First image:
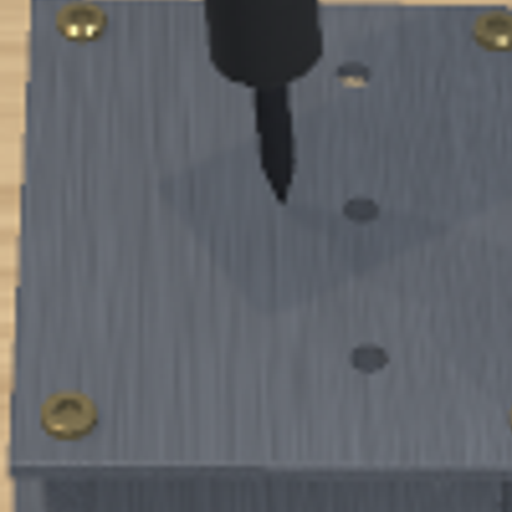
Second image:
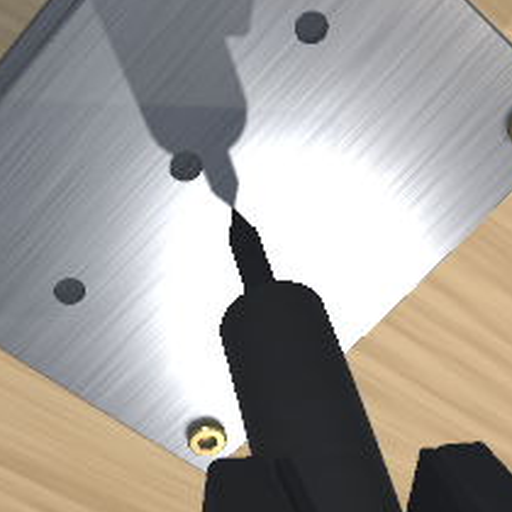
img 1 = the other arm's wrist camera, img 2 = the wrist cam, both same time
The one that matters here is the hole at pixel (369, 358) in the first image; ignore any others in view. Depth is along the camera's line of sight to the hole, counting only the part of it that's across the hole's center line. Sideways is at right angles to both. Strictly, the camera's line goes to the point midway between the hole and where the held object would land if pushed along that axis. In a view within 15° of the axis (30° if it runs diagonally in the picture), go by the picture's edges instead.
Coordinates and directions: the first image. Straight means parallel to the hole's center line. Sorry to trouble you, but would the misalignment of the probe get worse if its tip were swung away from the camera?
No
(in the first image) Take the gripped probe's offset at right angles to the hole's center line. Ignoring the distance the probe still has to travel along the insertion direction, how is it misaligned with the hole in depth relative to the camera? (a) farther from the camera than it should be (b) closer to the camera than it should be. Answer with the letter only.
a
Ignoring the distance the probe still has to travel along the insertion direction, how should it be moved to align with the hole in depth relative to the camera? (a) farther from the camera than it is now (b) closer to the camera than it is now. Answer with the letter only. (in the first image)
b
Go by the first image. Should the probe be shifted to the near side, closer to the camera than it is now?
Yes
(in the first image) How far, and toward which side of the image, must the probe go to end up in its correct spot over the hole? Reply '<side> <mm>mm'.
right 9.6mm
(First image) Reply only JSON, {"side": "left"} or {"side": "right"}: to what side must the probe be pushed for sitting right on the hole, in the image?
{"side": "right"}
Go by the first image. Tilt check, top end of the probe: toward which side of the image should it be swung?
Right
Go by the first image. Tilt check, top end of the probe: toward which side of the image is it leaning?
Left
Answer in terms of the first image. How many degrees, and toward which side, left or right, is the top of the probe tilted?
7 degrees, left
